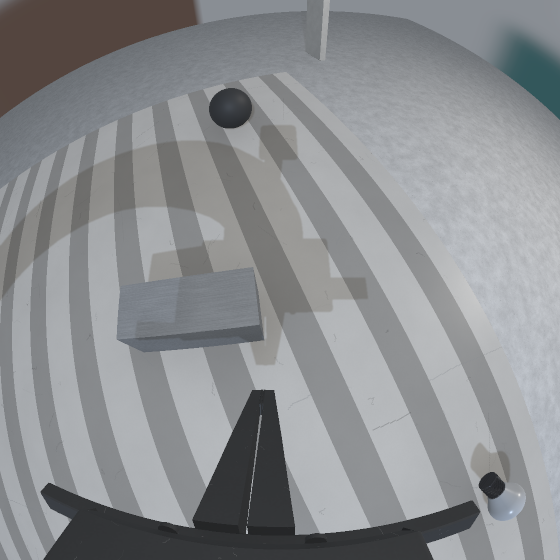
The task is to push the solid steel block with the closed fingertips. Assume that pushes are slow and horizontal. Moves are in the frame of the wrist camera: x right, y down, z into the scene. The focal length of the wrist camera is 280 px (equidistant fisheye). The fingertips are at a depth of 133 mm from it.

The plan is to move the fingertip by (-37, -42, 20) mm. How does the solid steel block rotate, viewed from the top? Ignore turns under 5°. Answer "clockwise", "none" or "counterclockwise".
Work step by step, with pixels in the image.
The push goes from (263, 394) to (200, 308).
In the image, it goes mostly up.
The center of mass is at (191, 314).
The push's line passes right of the center of mass.
Pushing up, right of the center of mass, turns it counterclockwise.
Answer: counterclockwise

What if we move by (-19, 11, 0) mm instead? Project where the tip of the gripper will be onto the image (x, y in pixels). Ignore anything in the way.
(226, 412)
